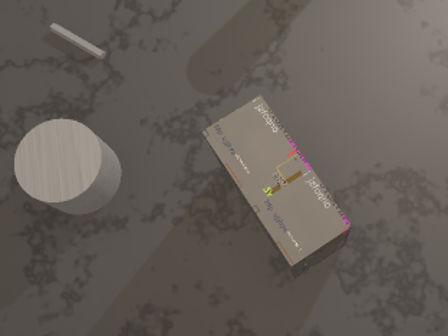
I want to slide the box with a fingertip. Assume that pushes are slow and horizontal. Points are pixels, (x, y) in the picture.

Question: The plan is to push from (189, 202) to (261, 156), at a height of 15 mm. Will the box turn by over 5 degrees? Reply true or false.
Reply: true
